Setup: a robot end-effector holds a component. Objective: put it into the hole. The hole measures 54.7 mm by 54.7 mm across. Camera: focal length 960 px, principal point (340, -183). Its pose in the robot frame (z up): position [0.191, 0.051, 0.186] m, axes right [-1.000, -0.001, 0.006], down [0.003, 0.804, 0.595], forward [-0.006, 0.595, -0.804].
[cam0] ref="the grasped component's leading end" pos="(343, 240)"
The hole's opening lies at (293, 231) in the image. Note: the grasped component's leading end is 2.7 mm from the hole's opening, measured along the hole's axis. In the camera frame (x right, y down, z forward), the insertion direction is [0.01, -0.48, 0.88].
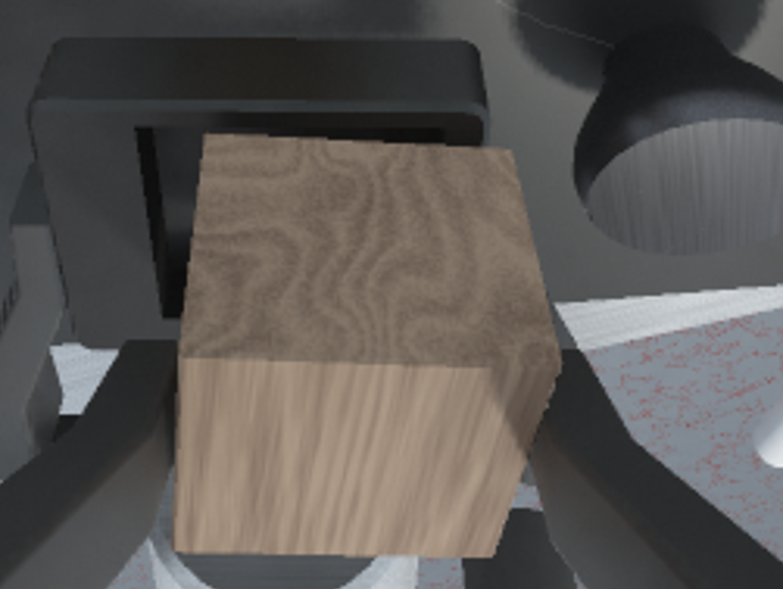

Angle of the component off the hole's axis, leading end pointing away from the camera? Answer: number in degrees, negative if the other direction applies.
0
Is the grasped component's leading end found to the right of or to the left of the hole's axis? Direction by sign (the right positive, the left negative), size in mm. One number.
9.5
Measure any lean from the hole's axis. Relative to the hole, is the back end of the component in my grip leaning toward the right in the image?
Yes
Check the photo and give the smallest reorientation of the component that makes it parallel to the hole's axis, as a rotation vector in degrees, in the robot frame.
[0, 2, 0]
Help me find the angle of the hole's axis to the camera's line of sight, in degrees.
52°
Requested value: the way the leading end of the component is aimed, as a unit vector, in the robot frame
[0.02, 0.13, -0.99]
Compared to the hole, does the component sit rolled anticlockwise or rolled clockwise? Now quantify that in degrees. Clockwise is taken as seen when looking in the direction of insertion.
clockwise, 6°
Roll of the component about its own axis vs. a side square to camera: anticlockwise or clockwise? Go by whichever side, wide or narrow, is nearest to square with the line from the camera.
clockwise
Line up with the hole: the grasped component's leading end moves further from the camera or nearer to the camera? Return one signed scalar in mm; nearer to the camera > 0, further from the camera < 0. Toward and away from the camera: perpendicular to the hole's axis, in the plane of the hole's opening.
-1.4
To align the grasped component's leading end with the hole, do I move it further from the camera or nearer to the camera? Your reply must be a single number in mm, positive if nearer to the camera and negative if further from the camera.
-1.4
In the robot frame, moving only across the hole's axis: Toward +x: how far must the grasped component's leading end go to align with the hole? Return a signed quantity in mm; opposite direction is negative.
9.5
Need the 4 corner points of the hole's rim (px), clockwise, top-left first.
(134, 126), (445, 128), (431, 322), (162, 319)
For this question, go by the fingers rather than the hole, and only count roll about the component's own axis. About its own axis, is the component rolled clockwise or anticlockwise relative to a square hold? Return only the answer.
clockwise
